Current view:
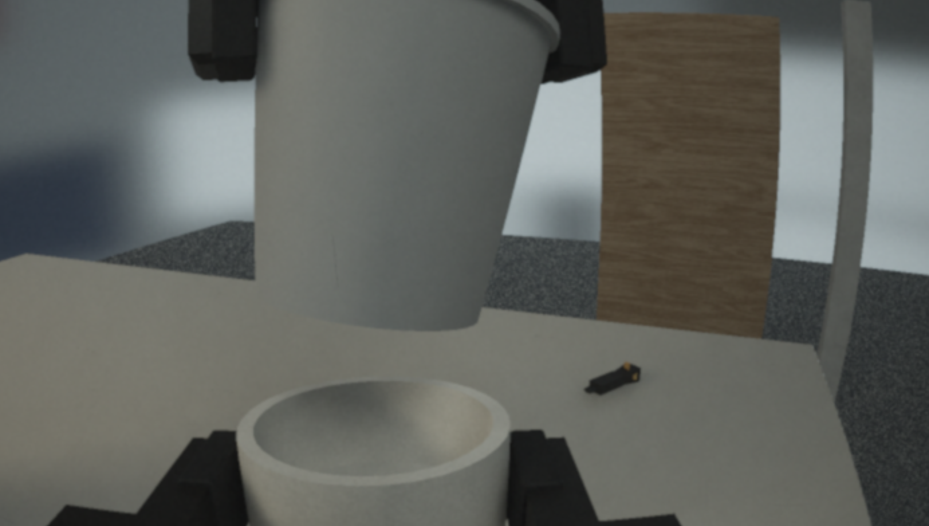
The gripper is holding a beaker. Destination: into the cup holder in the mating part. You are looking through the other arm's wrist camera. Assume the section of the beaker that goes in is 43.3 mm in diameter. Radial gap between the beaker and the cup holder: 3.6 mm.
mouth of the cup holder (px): (372, 420)
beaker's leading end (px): (367, 303)
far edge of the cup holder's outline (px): (370, 381)
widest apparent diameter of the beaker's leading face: 222 px
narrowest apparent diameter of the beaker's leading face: 40 px
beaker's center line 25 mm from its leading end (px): (383, 175)
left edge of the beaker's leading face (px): (257, 290)
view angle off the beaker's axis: 80°
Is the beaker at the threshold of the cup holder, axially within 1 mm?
no
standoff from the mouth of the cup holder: 26 mm
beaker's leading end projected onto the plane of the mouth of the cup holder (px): (373, 426)
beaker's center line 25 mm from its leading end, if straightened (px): (362, 174)
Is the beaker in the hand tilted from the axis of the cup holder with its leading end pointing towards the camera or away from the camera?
towards
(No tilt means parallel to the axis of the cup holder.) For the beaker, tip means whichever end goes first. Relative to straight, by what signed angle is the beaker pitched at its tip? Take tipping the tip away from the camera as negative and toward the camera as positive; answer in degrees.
+2°
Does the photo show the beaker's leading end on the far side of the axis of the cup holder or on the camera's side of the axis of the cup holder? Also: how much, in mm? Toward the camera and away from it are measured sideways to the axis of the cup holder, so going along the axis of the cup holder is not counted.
camera's side, 3 mm
